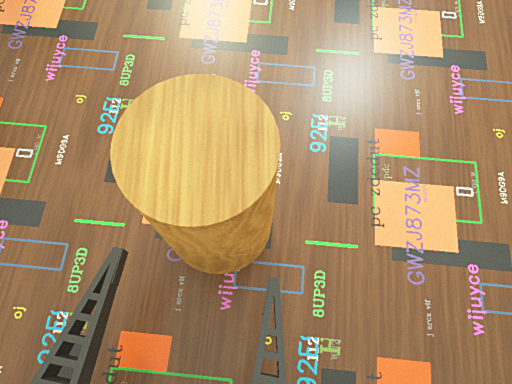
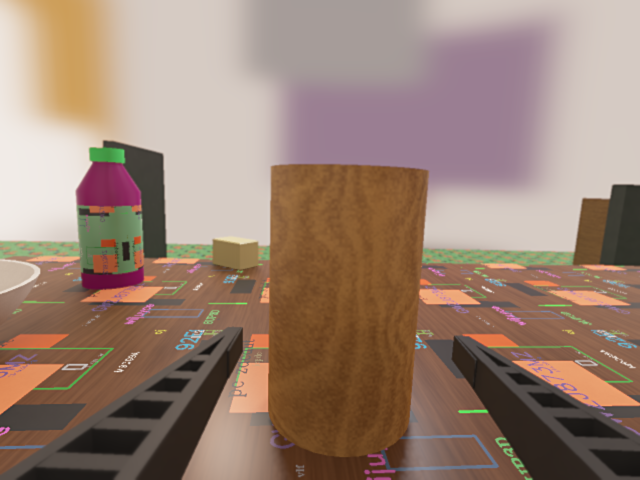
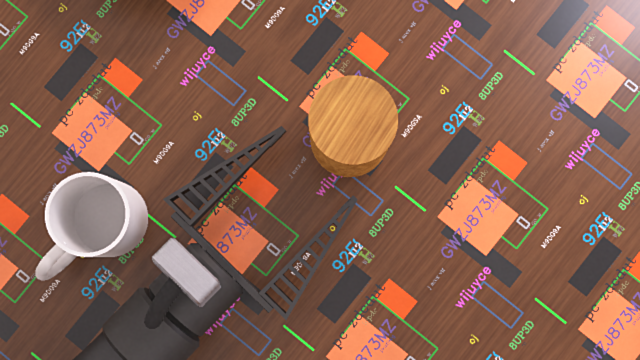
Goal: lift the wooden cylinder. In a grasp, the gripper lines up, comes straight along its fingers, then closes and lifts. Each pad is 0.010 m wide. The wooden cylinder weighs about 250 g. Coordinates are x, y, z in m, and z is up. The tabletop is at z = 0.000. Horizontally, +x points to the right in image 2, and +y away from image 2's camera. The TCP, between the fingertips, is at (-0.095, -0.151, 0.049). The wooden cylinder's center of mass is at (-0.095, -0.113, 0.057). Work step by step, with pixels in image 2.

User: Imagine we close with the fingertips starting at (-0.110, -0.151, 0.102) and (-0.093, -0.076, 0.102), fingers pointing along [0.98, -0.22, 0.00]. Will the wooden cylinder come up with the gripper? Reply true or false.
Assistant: Open fingertips: (311, 199) and (344, 195)
Their height above the table: 0.102 m
Way in: clear.
The fingers overlap it by 0.028 m from their tips.
Width at the pads: 0.067 m
Once gripped, the pads press on it about 10° from head-on.
Weight: about 250 g
Center of mass: (343, 292)
The pads can hold that.
Answer: true
